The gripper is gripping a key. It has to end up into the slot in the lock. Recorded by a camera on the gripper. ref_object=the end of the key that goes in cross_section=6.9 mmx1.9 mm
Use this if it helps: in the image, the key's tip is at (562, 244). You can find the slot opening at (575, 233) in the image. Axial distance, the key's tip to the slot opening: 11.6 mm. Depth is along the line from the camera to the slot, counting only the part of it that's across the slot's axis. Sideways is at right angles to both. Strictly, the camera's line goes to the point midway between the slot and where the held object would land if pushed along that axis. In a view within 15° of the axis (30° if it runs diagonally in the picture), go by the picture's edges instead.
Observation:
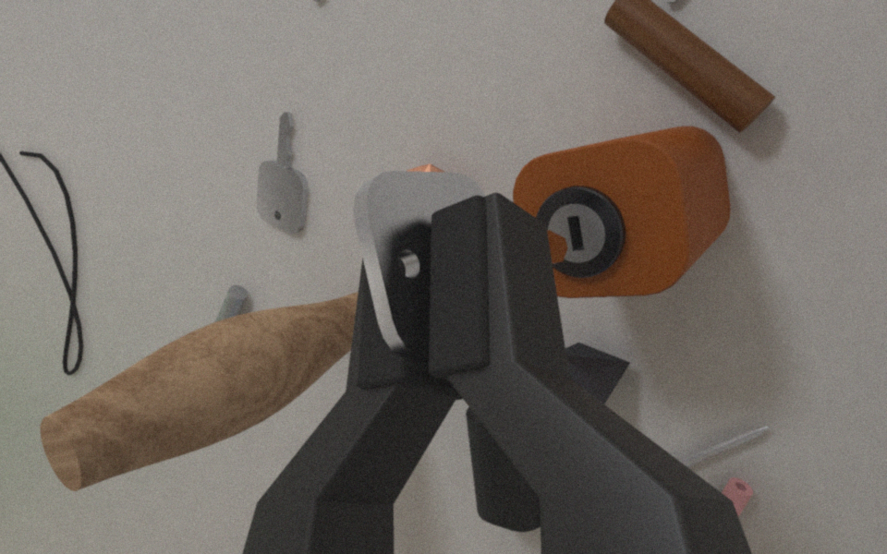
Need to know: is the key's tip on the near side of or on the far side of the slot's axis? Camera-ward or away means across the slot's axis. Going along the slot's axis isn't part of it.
near side
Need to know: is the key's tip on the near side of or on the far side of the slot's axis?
near side
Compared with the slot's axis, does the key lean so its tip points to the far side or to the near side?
near side
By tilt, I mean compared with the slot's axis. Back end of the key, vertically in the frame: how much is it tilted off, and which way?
10°, up
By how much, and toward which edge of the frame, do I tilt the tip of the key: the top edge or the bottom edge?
10° toward the top edge
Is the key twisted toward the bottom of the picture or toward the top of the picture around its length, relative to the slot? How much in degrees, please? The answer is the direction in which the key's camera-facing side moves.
11 degrees up
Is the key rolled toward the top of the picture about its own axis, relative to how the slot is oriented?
yes
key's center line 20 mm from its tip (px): (502, 252)
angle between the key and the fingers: 67 degrees
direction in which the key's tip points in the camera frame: [0.67, -0.09, 0.74]
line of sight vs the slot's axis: 25 degrees
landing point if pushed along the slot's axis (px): (584, 232)
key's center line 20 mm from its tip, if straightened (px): (515, 269)
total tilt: 11 degrees
